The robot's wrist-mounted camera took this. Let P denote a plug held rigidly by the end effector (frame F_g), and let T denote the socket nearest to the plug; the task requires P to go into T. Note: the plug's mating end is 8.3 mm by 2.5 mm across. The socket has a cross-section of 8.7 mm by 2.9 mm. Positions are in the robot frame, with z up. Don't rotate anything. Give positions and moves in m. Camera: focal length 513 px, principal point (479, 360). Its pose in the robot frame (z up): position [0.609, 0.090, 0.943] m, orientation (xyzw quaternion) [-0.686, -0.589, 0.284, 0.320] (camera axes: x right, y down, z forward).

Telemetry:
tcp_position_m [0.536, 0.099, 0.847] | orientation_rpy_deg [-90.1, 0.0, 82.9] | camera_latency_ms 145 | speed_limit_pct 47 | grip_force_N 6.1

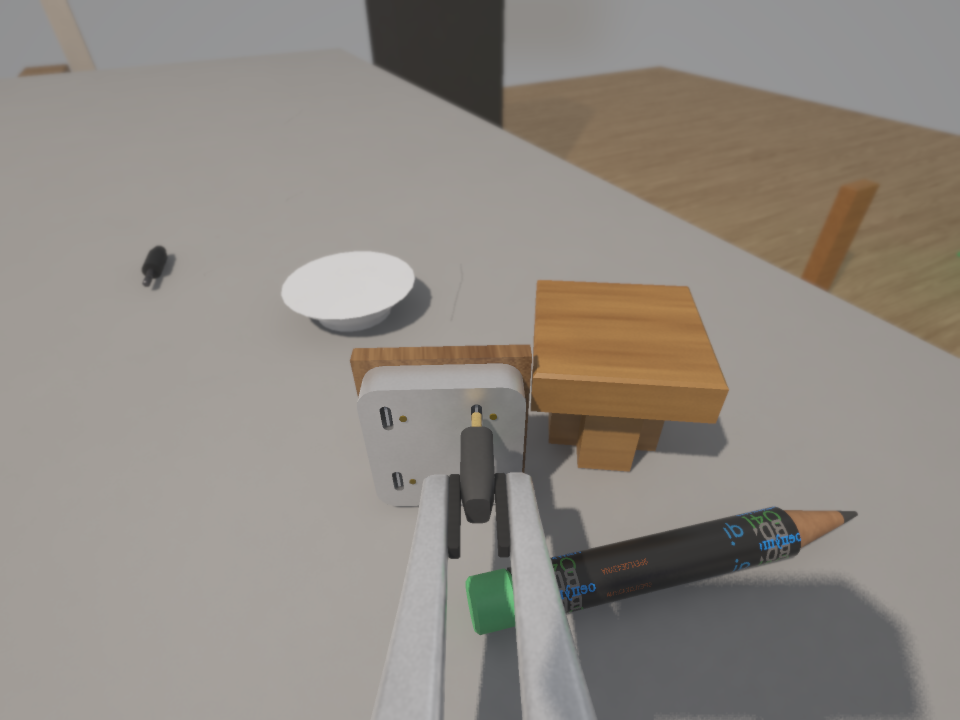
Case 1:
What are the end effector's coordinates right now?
[0.536, 0.099, 0.847]
